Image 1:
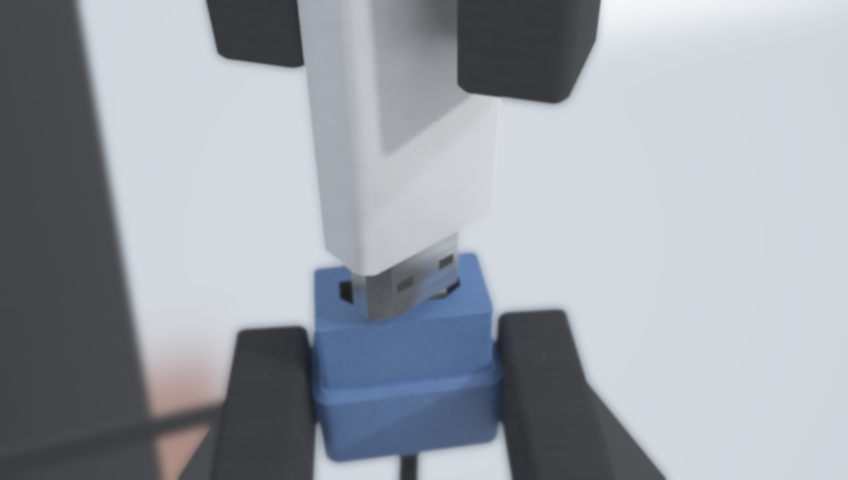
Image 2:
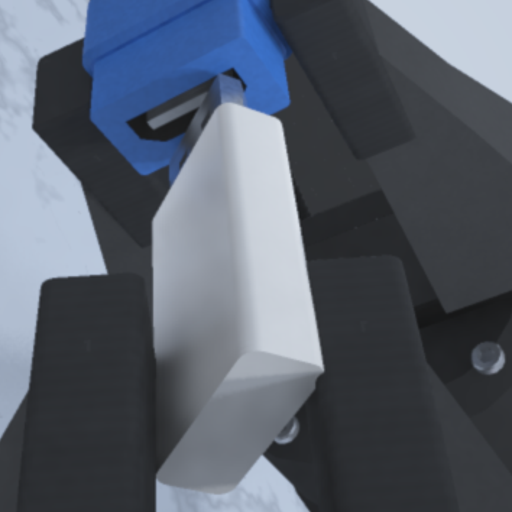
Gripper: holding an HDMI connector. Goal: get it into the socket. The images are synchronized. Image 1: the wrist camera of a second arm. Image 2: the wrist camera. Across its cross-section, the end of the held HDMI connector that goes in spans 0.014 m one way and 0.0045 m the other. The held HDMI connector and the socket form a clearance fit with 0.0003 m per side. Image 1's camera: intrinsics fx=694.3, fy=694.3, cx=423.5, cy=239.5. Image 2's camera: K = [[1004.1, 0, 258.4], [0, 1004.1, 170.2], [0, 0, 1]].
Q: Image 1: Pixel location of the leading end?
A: (413, 292)

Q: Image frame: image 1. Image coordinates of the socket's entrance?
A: (400, 288)

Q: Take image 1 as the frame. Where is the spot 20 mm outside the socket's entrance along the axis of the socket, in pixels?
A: (390, 144)

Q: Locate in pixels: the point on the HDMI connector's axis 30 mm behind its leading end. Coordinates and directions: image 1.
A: (409, 44)

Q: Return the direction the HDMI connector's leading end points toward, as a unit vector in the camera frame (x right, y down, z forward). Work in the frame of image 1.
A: [0.00, 0.81, 0.59]

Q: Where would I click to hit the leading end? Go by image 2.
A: (210, 123)

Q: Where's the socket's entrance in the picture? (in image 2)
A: (190, 109)

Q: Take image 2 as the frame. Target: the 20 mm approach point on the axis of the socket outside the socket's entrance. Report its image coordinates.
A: (194, 232)

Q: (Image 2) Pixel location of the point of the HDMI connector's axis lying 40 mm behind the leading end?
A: (234, 404)

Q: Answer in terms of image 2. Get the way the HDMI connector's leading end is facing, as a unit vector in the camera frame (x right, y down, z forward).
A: [-0.09, -0.64, 0.76]

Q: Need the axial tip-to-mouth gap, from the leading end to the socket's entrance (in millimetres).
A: 1.2 mm

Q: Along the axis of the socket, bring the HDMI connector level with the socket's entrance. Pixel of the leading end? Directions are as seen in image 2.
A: (210, 117)

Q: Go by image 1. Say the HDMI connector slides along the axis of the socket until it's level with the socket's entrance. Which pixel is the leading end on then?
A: (413, 299)

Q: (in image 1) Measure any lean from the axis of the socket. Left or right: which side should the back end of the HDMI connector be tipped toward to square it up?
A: Left

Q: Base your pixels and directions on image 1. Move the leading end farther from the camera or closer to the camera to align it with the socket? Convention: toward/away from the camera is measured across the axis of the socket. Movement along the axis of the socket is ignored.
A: farther

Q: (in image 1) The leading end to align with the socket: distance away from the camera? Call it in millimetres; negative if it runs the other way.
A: 2.1

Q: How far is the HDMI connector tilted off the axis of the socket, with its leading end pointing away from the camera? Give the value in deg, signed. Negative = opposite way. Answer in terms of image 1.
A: -1

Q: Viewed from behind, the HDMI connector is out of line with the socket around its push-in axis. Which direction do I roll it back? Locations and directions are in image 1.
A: Clockwise

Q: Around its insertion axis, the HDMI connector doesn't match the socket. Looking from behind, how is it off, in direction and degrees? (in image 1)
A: Counter-clockwise by 34°
